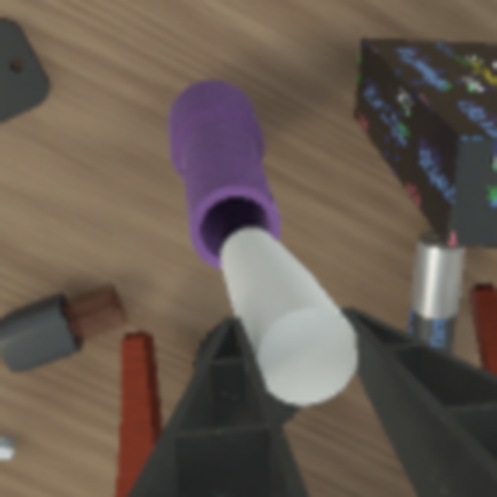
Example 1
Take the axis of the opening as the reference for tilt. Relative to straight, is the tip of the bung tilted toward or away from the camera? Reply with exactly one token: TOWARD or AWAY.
AWAY

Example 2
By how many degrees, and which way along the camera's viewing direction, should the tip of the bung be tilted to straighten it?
3.4° toward the camera

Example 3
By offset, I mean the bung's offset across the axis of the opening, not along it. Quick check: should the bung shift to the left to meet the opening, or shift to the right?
It should shift to the left.

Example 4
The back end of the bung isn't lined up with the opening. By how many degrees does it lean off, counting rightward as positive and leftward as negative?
+6.2°
